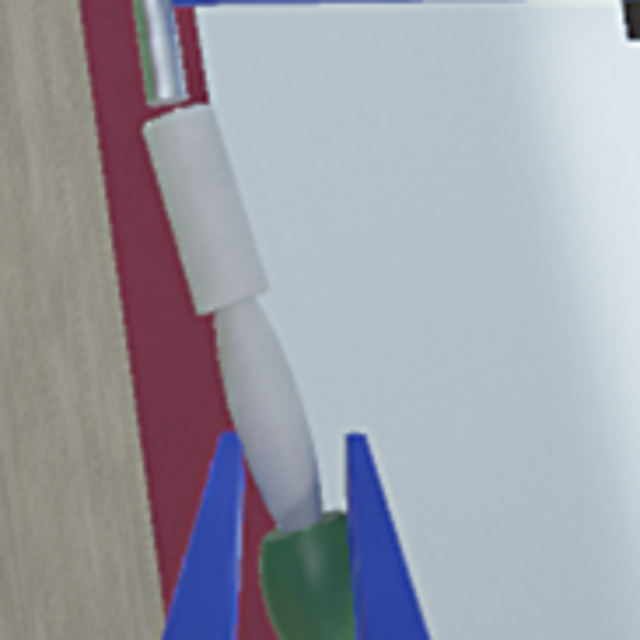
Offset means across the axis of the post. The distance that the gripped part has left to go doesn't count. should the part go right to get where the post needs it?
no
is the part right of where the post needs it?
yes
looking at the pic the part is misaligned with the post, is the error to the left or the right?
to the right
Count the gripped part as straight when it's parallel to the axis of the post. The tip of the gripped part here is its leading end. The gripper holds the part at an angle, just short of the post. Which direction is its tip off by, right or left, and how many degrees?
Left, 9 degrees
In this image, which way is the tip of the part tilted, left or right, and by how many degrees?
Left, 9 degrees
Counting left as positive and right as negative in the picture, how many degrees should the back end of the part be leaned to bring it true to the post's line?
9°
